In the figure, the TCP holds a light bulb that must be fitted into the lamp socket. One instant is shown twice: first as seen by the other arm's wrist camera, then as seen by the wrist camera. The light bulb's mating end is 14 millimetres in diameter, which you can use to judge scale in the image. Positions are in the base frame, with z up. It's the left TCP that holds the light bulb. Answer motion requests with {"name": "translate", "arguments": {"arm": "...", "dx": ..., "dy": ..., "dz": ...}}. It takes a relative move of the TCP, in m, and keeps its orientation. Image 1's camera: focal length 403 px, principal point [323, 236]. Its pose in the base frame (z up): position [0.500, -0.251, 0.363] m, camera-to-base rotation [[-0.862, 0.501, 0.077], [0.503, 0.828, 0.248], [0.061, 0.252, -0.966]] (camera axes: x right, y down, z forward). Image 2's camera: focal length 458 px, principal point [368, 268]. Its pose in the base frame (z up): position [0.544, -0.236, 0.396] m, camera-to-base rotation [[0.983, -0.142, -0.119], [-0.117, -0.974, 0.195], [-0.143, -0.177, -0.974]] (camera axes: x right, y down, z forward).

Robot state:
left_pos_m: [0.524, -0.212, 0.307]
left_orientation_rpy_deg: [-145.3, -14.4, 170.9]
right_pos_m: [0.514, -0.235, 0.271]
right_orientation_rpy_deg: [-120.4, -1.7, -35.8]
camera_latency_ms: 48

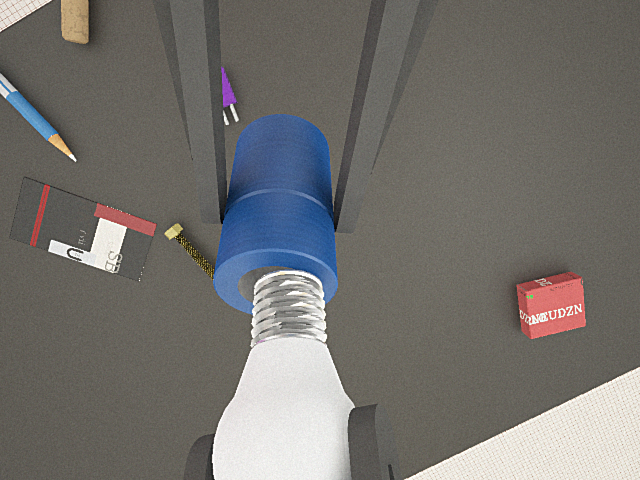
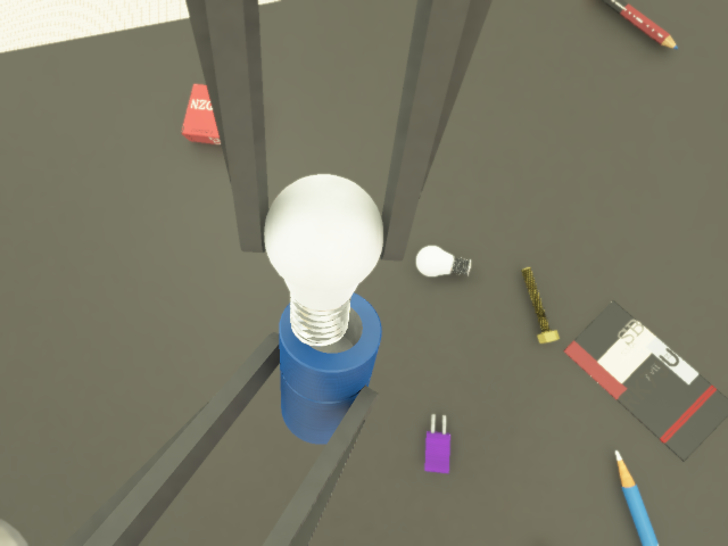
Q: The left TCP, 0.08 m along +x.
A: {"name": "translate", "arguments": {"arm": "left", "dx": 0.080, "dy": 0.000, "dz": 0.000}}
